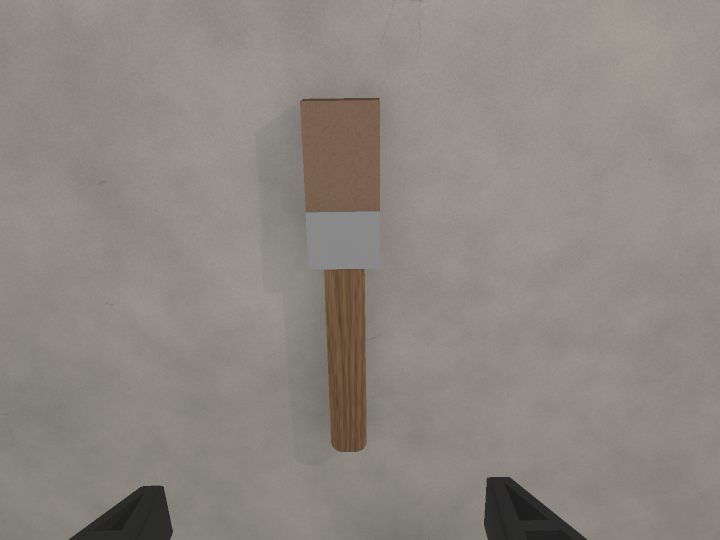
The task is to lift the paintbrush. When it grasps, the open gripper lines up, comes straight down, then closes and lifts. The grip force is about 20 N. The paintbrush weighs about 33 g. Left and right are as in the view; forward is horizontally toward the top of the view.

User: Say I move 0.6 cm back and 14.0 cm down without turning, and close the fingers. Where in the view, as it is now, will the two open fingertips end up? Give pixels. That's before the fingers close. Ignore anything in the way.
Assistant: (271, 278) and (417, 273)

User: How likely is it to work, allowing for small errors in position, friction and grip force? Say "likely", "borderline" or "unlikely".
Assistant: borderline

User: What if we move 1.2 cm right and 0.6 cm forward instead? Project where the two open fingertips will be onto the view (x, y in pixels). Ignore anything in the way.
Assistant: (224, 485) and (548, 477)

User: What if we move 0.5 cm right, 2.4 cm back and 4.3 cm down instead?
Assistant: (242, 459) and (464, 453)

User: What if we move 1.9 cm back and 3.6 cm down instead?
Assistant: (217, 462) and (451, 456)

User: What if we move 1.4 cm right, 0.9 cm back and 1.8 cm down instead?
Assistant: (253, 480) and (523, 473)
